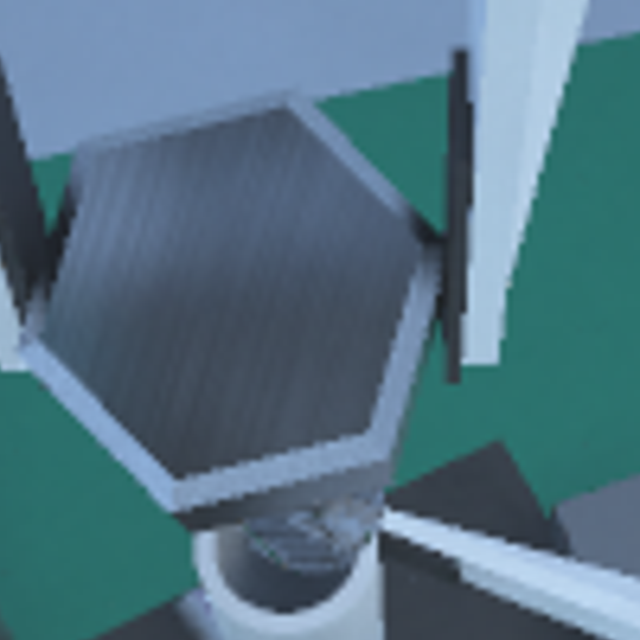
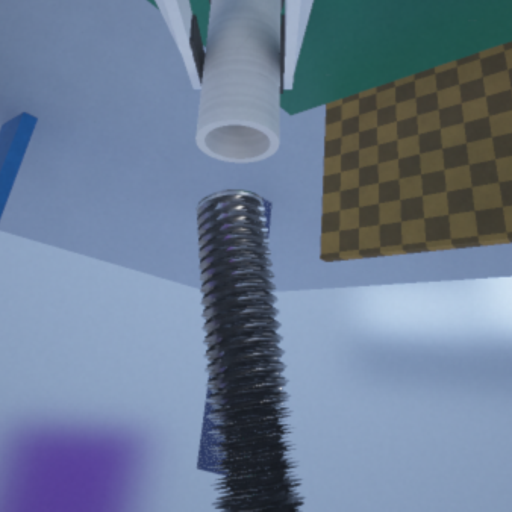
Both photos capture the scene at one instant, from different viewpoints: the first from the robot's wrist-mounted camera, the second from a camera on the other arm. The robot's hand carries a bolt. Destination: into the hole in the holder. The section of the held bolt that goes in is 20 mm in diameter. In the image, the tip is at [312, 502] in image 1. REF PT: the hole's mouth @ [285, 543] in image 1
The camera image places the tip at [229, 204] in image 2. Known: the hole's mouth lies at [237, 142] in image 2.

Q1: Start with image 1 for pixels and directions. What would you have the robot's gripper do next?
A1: Swing the bolt's tail end 2 degrees right and 9 degrees away from the camera, pivoting on its tip. Move the bolt 4.7 mm left and 2.5 mm away from the camera. Then slide it straight in.
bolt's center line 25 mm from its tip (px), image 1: [299, 471]
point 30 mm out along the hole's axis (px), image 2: [232, 230]
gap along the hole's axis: 23.9 mm
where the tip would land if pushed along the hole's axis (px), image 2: [234, 134]
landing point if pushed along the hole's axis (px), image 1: [320, 554]
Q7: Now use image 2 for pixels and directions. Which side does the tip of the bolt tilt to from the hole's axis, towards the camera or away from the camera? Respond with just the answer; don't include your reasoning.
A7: away
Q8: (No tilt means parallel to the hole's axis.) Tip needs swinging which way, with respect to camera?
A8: Toward the camera.
